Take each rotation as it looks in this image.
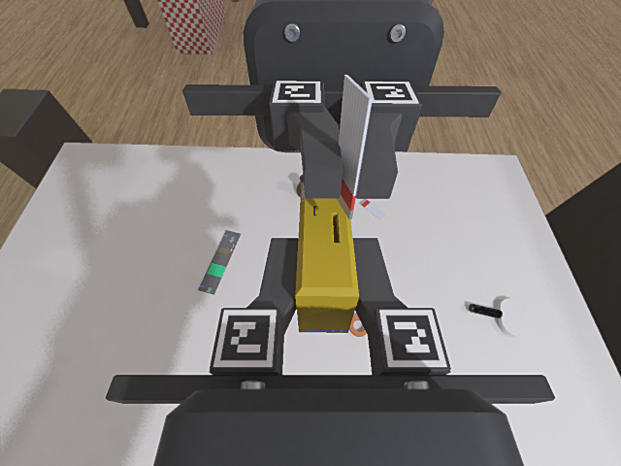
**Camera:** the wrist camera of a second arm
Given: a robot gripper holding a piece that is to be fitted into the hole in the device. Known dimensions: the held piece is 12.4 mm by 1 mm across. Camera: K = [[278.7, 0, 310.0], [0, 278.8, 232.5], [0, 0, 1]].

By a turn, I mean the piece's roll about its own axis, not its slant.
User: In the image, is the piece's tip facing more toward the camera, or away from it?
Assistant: away

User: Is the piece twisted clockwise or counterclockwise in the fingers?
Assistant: counterclockwise

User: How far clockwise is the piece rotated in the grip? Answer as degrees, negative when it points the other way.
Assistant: -21
